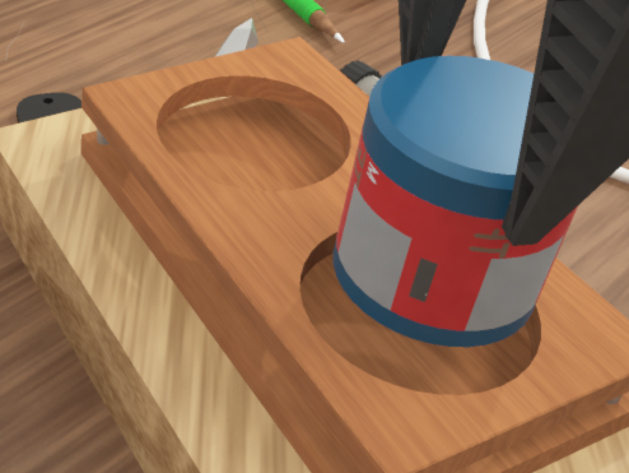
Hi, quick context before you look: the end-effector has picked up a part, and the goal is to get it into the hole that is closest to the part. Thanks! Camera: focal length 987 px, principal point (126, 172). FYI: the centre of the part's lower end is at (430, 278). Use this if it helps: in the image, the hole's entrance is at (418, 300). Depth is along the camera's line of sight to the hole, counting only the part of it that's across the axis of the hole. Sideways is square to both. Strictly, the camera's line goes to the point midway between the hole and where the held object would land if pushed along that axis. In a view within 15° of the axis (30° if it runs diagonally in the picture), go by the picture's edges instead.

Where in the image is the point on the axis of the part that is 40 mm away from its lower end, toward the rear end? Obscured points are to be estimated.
(474, 141)
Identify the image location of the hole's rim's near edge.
(391, 383)
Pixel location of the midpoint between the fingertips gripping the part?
(462, 154)
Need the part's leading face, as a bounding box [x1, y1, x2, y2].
[340, 218, 522, 346]
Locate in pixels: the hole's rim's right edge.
(540, 341)
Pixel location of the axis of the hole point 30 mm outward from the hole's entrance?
(449, 203)
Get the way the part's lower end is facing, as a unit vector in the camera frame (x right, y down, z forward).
[-0.04, 0.78, 0.62]
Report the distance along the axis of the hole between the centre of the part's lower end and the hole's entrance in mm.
4.7 mm
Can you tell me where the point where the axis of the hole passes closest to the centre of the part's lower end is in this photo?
(423, 286)
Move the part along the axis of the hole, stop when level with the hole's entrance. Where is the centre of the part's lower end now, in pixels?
(425, 292)
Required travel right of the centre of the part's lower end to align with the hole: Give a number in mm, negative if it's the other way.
-1.0
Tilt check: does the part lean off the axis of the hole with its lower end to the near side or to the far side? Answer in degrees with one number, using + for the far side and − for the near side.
0
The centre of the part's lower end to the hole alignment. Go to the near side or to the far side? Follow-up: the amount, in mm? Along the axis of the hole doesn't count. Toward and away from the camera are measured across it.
near side, 3.5 mm
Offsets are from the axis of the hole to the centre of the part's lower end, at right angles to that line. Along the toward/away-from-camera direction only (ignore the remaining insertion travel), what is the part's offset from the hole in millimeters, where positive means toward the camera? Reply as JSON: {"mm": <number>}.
{"mm": -3.5}
